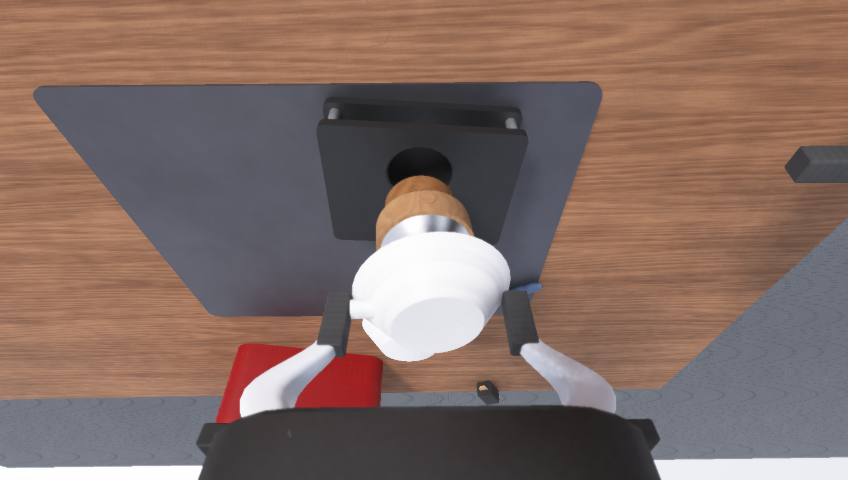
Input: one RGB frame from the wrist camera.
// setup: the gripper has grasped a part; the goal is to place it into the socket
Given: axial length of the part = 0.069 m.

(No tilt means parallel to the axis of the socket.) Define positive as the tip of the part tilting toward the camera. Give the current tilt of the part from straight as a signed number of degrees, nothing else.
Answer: -7
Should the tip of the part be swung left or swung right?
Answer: It should be swung right.
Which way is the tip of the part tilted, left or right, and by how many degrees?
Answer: Left, 6 degrees
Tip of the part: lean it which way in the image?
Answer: Right
